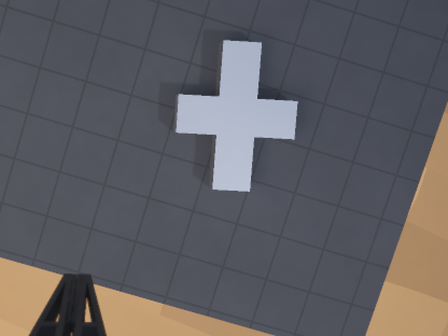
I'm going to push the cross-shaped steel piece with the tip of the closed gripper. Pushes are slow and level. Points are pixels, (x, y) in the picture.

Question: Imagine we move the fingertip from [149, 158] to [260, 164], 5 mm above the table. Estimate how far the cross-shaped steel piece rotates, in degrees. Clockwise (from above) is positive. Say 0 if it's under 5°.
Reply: -38
